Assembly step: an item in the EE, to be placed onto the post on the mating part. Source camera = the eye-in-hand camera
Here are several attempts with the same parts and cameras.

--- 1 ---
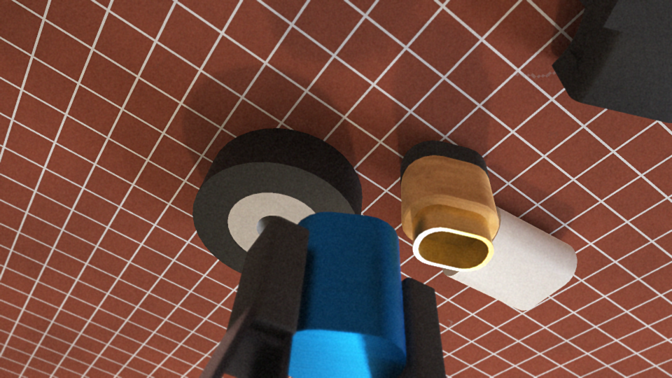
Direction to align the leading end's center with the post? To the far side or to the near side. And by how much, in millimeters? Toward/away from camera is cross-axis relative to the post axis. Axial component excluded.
5.3 mm to the far side
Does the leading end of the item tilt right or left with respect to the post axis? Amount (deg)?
2 degrees left
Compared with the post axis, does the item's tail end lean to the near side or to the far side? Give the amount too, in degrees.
1 degree to the far side
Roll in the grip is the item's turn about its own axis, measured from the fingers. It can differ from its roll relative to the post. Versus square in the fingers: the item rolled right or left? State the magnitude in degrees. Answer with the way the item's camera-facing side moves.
27 degrees left
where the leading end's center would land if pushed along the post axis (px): (346, 235)
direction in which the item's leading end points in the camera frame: [0.05, -0.65, 0.76]

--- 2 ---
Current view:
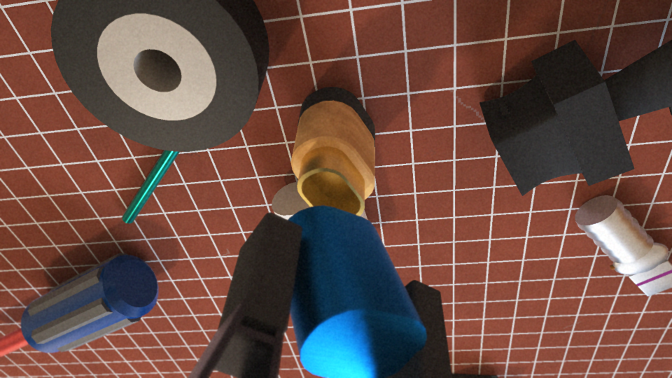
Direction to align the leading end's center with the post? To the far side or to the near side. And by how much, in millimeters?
4.8 mm to the near side
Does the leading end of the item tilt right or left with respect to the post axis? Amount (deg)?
17 degrees left
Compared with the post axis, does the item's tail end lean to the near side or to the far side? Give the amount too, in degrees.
8 degrees to the near side
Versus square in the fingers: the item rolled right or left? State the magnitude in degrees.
2 degrees left
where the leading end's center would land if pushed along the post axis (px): (330, 210)
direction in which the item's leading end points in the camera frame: [-0.25, -0.56, 0.79]

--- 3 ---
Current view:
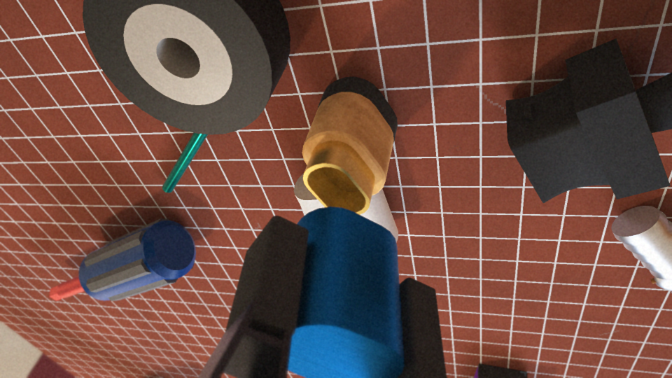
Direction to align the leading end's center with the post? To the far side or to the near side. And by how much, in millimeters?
3.7 mm to the near side
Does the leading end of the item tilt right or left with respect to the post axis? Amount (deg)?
8 degrees left
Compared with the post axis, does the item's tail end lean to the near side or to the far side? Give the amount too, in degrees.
8 degrees to the near side
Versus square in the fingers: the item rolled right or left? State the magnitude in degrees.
0 degrees
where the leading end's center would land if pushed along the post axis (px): (354, 206)
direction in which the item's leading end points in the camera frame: [0.05, -0.65, 0.76]

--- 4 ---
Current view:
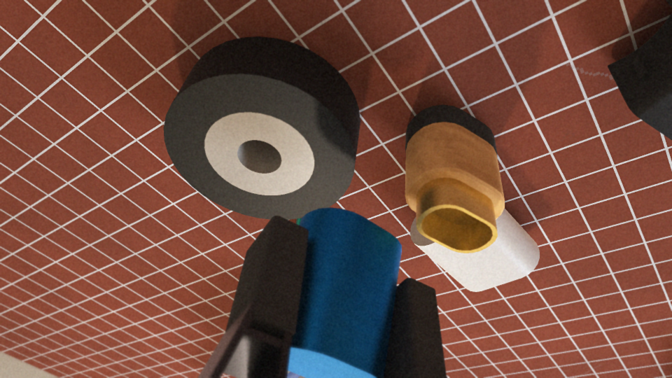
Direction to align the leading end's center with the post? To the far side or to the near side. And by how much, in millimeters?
1.5 mm to the near side
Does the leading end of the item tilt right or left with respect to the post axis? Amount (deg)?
6 degrees right
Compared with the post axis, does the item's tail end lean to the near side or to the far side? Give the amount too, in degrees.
8 degrees to the far side
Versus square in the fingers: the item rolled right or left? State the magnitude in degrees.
8 degrees right
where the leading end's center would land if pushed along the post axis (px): (351, 230)
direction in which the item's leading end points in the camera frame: [0.20, -0.80, 0.56]

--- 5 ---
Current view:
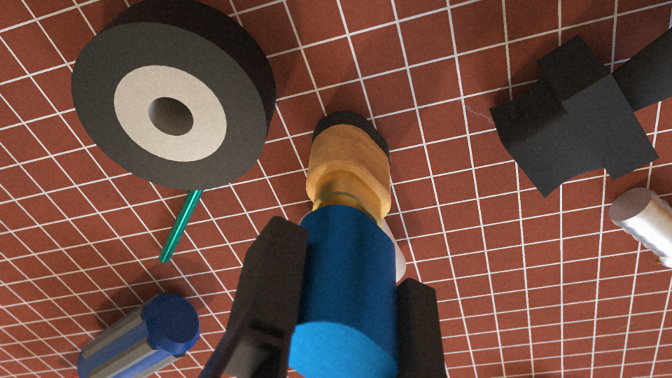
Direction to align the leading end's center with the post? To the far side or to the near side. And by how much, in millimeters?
0.3 mm to the near side
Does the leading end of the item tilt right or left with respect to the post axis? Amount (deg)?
1 degree right
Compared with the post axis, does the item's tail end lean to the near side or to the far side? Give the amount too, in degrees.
0 degrees
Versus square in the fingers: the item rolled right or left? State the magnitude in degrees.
20 degrees right
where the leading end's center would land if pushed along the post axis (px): (348, 220)
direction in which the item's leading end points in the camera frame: [0.07, -0.64, 0.76]

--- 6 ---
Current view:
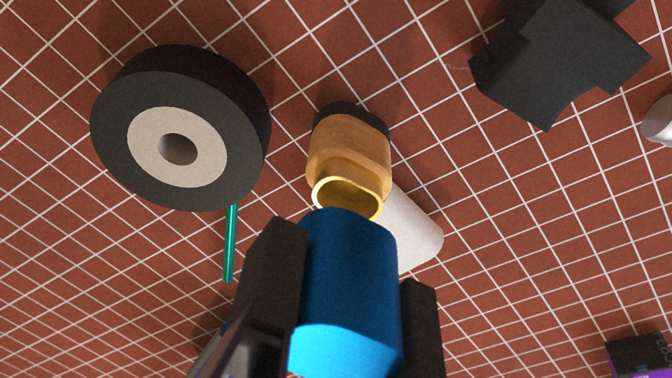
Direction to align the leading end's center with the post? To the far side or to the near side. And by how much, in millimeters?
0.0 mm
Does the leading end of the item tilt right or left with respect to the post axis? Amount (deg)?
0 degrees
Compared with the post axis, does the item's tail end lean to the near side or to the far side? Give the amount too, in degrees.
0 degrees
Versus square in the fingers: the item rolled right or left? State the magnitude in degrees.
0 degrees
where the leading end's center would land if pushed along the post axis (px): (347, 201)
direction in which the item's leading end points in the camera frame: [0.05, -0.65, 0.76]

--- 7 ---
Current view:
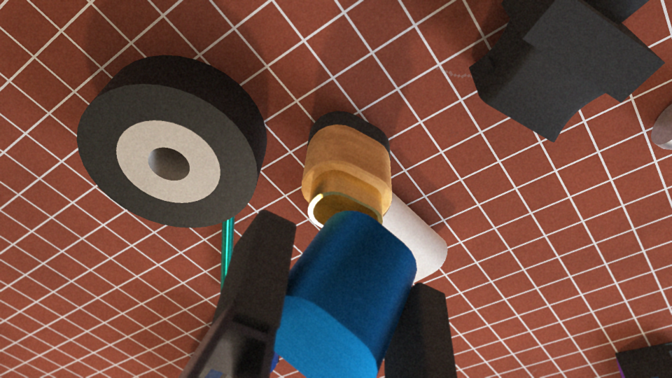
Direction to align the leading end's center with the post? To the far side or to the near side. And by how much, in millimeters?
4.0 mm to the near side
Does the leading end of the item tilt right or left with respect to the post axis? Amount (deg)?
19 degrees right
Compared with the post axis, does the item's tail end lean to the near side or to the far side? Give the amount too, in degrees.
10 degrees to the near side
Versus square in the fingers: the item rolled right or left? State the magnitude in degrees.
0 degrees
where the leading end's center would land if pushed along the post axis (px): (367, 228)
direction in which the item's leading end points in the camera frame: [0.37, -0.47, 0.80]

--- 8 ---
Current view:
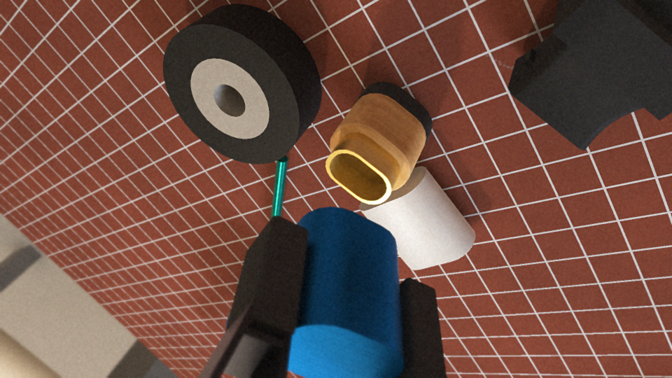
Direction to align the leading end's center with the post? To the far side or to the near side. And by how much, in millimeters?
1.0 mm to the near side
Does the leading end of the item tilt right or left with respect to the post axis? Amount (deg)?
18 degrees left
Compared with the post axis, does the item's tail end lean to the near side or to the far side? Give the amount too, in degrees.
8 degrees to the near side
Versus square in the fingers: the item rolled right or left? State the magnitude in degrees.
0 degrees
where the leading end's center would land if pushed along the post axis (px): (373, 189)
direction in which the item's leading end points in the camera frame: [0.05, -0.65, 0.76]
